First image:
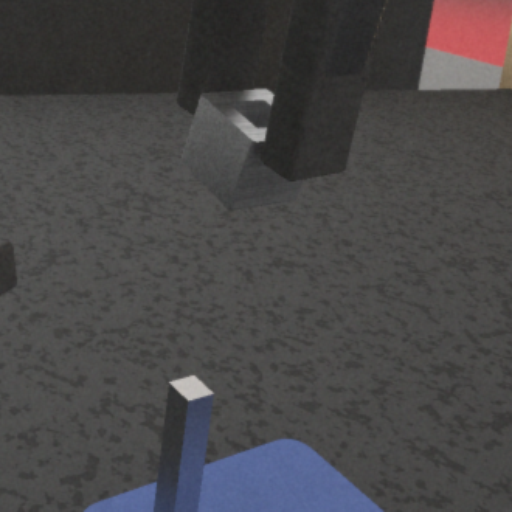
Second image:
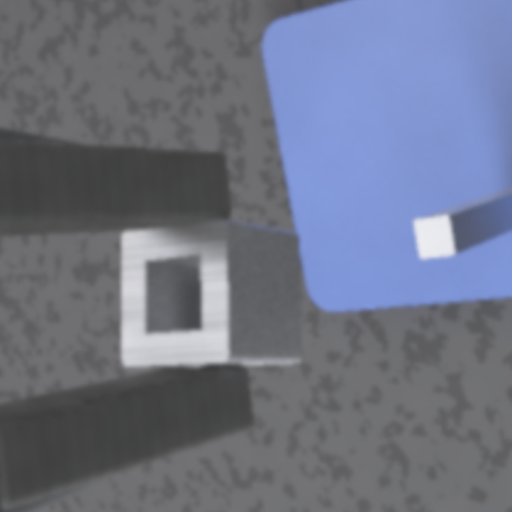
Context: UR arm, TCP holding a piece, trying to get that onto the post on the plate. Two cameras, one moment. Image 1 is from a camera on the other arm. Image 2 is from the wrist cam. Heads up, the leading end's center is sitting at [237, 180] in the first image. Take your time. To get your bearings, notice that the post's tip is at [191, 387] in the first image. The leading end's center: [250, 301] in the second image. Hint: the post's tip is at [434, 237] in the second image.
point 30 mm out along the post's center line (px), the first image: [208, 253]
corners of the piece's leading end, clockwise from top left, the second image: [200, 244], [300, 231], [303, 362], [202, 367]
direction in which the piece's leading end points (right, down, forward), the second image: [0.55, 0.06, 0.83]

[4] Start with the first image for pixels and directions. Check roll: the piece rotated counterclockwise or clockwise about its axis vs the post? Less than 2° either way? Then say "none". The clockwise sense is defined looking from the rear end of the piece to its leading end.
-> none
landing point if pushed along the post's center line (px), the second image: [406, 243]
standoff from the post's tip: 4.49 cm
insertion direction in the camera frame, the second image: [0.54, -0.20, 0.82]
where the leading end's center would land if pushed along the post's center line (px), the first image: [210, 380]

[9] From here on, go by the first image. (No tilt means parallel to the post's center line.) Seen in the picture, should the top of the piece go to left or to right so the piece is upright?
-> left

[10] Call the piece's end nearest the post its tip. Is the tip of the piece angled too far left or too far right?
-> Too far left
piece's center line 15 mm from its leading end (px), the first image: [259, 116]
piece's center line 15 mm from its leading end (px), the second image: [176, 294]

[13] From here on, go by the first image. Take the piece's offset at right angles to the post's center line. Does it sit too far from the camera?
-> Yes.

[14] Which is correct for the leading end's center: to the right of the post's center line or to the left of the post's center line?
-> right

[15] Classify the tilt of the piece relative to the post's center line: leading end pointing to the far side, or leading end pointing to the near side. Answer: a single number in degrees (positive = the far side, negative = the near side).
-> +12

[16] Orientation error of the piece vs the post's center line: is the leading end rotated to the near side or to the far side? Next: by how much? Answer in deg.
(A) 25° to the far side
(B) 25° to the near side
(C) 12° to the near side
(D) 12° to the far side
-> D
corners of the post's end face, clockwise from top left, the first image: [169, 382], [194, 375], [213, 393], [188, 400]

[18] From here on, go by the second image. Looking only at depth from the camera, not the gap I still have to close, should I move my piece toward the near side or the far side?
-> Toward the near side.

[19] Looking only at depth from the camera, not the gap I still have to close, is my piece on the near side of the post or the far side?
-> It's on the far side.
